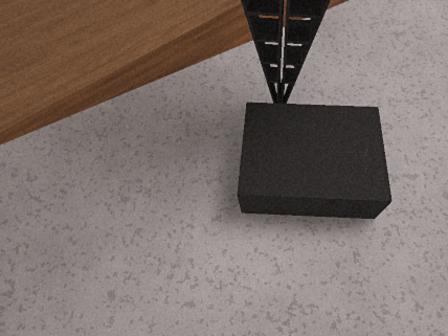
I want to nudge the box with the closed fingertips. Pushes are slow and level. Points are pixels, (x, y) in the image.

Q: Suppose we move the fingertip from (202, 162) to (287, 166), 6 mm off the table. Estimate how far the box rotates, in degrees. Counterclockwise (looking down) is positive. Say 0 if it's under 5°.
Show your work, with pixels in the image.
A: In the image, it goes mostly right.
The center of mass is at (309, 159). Projected to the push's height, it's at (308, 166).
The push's line passes through the center of mass.
Pushing right, through the center of mass, slides it with almost no turn.
Answer: 0
